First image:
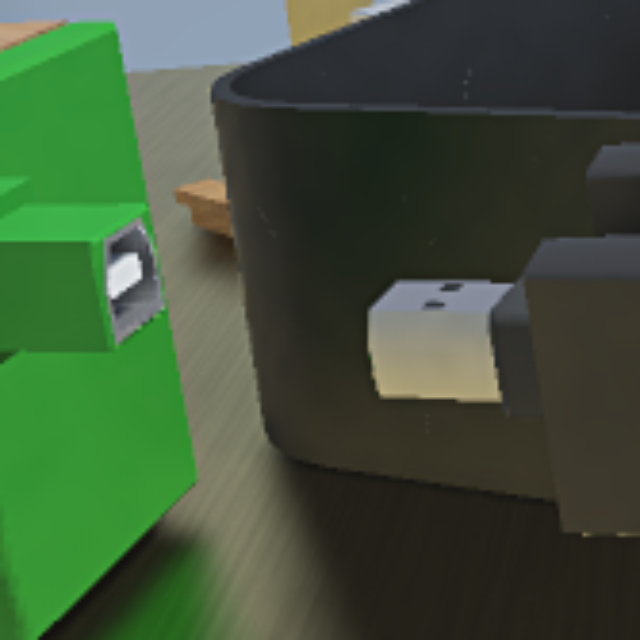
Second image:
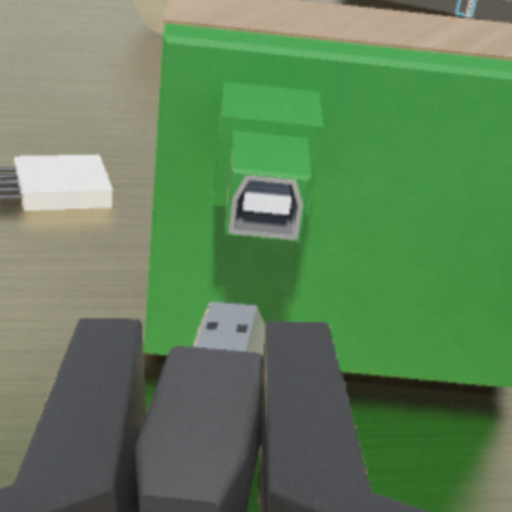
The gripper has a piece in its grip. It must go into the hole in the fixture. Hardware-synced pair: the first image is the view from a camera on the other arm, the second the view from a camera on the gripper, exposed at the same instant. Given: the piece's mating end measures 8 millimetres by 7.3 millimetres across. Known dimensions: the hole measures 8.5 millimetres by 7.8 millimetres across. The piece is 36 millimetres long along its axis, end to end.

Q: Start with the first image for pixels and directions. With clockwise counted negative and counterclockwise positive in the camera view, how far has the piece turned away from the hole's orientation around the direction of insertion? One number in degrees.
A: +5°
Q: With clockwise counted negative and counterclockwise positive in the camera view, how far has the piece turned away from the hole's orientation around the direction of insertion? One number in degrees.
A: +5°
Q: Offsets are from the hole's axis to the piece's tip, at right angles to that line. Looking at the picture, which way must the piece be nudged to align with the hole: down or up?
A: Up
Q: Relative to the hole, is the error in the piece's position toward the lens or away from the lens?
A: Toward the lens
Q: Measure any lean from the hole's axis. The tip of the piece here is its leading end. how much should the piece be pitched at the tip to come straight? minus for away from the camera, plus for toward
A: +7°
